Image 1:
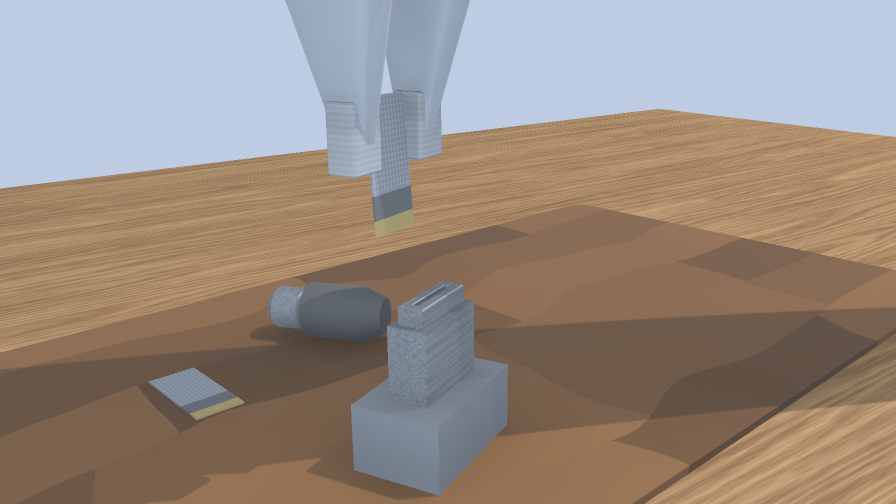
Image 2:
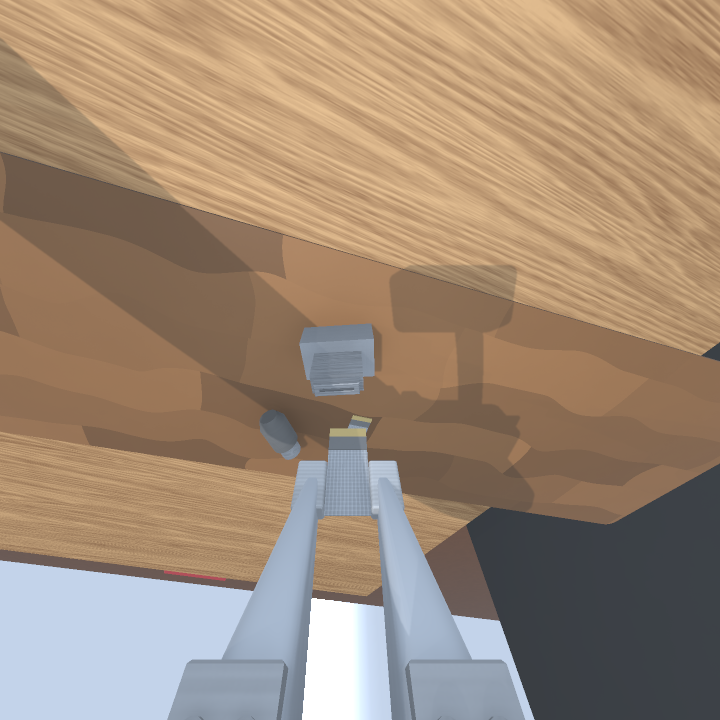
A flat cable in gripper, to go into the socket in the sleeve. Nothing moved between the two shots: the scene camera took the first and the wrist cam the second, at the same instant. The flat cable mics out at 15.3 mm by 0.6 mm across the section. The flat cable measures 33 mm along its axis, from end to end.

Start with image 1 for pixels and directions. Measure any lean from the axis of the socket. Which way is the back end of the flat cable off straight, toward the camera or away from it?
Away from the camera, by 2°.
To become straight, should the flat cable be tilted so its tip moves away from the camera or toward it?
It should be tilted so its tip moves away from the camera.
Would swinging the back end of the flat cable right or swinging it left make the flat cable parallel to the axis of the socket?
right
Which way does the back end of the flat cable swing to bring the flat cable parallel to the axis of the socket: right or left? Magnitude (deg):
right, 3°
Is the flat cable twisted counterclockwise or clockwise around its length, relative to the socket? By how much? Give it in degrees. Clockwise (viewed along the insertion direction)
clockwise, 4°
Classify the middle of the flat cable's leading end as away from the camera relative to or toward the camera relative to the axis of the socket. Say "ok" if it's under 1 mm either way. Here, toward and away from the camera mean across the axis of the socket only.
ok
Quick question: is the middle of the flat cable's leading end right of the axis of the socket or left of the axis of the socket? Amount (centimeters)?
left, 0.9 cm
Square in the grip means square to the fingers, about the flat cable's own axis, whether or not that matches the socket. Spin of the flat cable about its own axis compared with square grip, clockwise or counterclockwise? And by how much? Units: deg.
0°
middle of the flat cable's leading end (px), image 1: (395, 230)
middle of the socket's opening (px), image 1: (431, 294)
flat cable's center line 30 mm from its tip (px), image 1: (384, 108)
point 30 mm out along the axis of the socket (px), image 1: (429, 178)
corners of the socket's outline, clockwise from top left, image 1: (412, 304), (444, 284), (449, 285), (418, 305)
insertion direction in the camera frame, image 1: [0.01, 0.96, 0.29]
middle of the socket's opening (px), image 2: (336, 390)
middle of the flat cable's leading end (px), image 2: (347, 429)
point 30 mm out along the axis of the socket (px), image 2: (333, 443)
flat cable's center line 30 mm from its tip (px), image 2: (347, 504)
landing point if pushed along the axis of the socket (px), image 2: (348, 401)
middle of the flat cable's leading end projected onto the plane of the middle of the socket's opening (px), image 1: (397, 296)
